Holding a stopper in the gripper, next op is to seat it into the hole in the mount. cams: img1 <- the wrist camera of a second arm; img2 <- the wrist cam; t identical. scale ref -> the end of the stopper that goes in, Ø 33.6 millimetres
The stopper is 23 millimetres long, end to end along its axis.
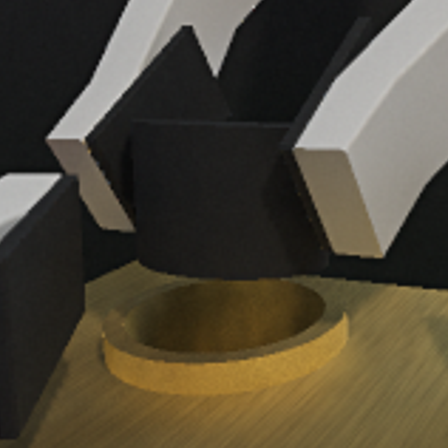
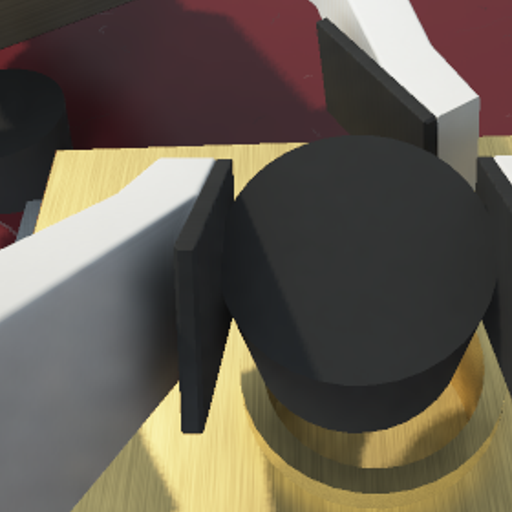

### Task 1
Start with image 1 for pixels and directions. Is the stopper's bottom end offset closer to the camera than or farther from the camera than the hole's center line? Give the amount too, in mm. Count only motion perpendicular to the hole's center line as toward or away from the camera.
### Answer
closer, 1.8 mm
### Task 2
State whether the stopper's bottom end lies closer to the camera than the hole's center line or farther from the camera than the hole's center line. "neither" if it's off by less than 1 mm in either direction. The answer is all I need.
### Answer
closer
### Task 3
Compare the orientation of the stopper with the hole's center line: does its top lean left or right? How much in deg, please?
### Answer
right, 6°
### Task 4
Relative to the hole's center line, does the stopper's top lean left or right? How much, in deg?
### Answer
right, 6°
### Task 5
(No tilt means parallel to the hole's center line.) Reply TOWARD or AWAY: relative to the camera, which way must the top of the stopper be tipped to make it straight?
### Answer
TOWARD
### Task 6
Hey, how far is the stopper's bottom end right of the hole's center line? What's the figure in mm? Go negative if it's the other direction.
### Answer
2.0
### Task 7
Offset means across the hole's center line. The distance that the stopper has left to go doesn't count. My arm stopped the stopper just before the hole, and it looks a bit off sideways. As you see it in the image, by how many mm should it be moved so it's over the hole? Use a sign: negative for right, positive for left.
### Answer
+2.0 mm
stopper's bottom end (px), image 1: (234, 260)
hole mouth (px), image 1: (225, 311)
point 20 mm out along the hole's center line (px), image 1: (217, 197)
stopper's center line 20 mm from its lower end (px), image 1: (238, 141)
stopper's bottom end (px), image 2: (357, 323)
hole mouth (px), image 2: (374, 358)
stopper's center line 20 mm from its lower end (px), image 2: (358, 258)
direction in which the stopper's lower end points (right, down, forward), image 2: [-0.01, 0.63, 0.78]
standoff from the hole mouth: 9.4 mm
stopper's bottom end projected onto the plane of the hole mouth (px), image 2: (356, 357)
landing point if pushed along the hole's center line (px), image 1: (238, 313)
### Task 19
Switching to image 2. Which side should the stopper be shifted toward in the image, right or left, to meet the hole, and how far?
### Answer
Right, 2.7 mm
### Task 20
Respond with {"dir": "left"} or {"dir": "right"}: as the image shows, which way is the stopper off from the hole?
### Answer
{"dir": "left"}
